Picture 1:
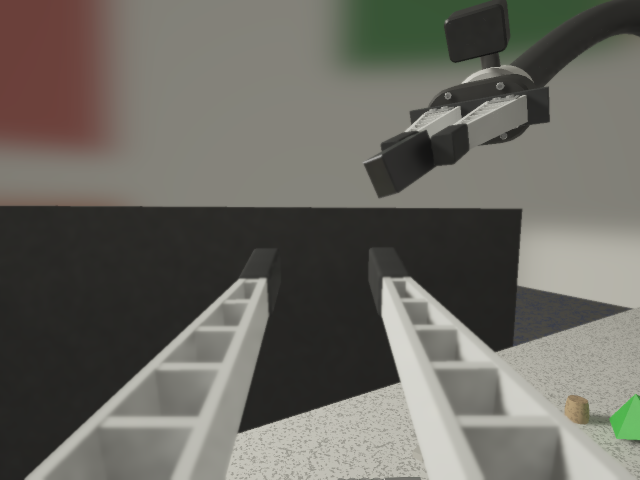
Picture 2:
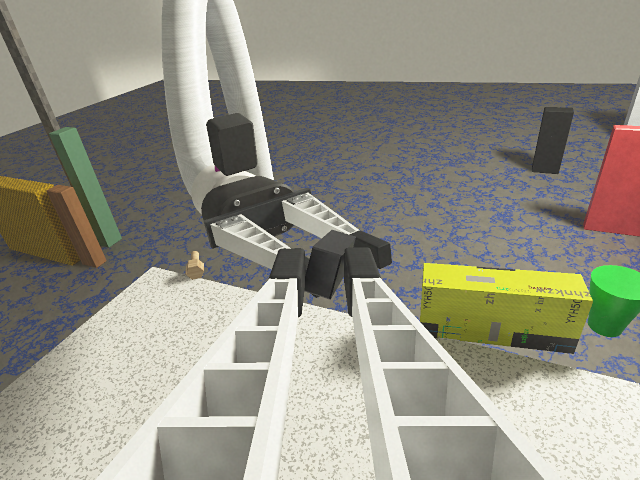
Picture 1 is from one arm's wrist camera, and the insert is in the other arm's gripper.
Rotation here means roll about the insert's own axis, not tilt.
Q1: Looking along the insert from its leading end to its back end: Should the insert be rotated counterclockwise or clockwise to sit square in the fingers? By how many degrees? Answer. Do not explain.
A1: 15° clockwise

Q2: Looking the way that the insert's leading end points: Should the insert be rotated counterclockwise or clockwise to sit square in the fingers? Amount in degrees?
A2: 15° counterclockwise

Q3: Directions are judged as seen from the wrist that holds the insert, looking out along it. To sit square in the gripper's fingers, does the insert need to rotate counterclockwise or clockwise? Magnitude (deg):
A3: 15° counterclockwise

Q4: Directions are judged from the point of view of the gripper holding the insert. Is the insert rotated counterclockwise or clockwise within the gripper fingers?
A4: Clockwise
